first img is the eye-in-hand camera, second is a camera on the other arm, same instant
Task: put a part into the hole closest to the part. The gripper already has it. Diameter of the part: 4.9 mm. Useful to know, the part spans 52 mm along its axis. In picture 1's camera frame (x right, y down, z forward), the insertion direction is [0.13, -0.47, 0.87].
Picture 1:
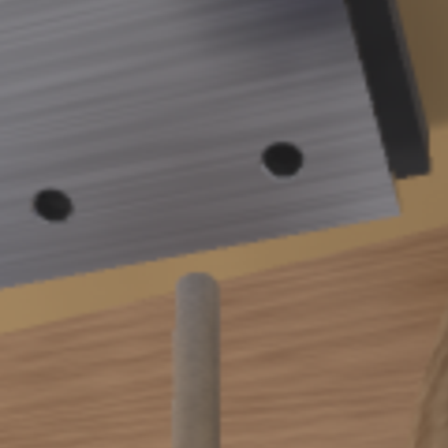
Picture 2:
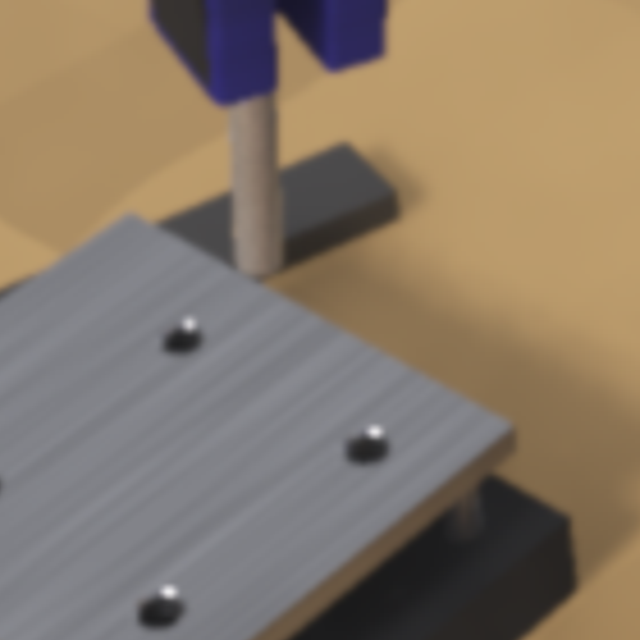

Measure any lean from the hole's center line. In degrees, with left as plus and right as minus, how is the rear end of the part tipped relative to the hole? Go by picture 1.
-7°
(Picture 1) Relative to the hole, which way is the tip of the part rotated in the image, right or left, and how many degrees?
Left, 7 degrees
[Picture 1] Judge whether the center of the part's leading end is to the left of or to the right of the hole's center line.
left
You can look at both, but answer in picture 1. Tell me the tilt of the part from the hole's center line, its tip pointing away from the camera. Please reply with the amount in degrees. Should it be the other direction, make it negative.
-6
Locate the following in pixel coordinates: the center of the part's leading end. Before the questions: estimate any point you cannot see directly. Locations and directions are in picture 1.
(197, 288)
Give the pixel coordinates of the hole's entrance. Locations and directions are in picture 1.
(283, 161)
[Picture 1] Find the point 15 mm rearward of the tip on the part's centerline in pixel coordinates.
(196, 385)
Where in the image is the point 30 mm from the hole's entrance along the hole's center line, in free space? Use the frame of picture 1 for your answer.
(266, 295)
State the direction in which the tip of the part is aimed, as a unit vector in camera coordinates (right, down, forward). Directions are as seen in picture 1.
[0.02, -0.57, 0.82]
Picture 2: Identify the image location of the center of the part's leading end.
(258, 261)
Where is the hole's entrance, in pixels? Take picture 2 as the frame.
(367, 447)
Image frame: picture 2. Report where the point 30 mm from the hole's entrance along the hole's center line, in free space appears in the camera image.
(326, 240)
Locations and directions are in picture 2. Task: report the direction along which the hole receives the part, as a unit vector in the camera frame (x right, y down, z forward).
[0.10, 0.67, 0.73]
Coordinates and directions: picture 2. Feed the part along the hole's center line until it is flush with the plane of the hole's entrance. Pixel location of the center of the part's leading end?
(305, 471)
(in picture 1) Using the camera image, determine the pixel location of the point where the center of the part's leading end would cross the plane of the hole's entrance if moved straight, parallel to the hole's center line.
(224, 153)
